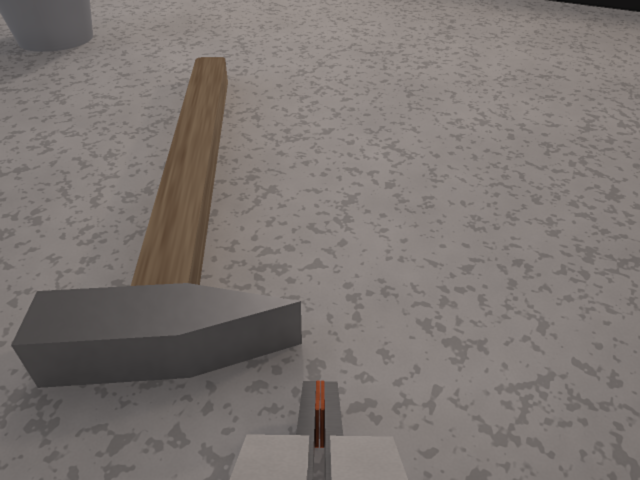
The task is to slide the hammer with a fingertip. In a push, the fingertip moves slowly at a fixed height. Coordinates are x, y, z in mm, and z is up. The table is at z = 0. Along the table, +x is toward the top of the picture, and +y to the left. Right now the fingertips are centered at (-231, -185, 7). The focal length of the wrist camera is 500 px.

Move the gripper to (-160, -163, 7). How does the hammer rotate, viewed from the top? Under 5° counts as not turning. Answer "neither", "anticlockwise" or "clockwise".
anticlockwise

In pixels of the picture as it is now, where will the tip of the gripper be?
(269, 254)

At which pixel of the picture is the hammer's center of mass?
(156, 294)

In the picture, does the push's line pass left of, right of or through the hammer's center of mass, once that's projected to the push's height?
Right of it

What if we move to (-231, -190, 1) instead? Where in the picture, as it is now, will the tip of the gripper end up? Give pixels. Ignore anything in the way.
(334, 407)

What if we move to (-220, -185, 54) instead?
(321, 273)

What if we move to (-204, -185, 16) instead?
(319, 316)
